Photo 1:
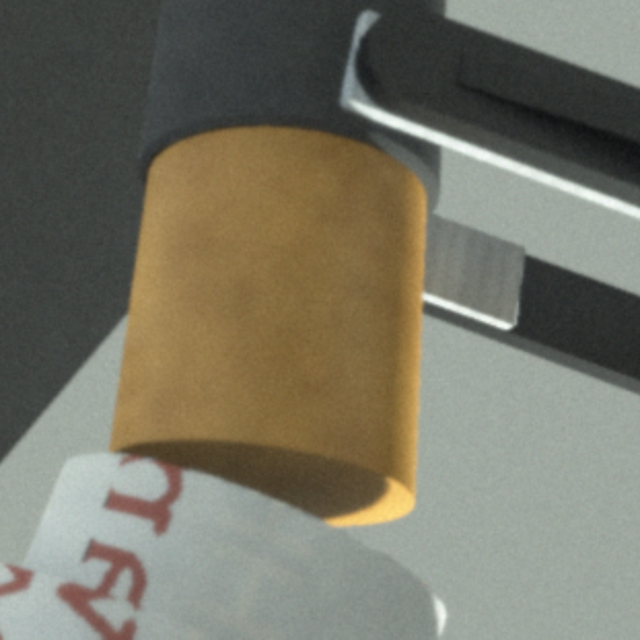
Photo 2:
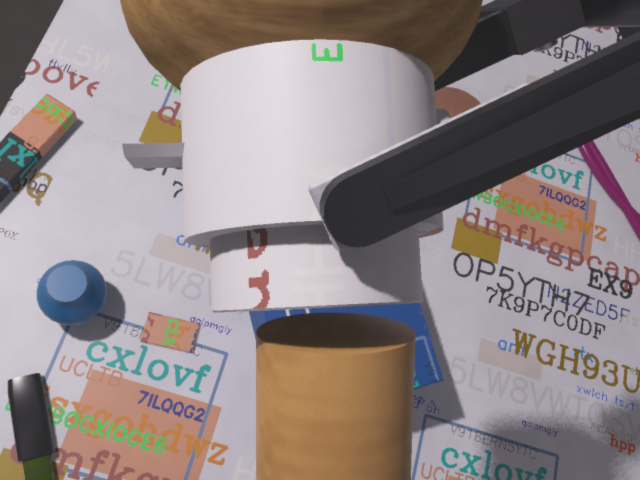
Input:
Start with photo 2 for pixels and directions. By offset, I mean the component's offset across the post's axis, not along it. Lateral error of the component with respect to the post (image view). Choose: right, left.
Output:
Left
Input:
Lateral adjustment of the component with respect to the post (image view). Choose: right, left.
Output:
Right
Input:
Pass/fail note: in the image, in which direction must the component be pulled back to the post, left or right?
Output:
Right
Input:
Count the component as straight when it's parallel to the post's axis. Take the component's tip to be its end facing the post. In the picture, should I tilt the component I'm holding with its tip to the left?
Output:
Yes
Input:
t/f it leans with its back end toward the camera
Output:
false
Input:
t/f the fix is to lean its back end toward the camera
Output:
true
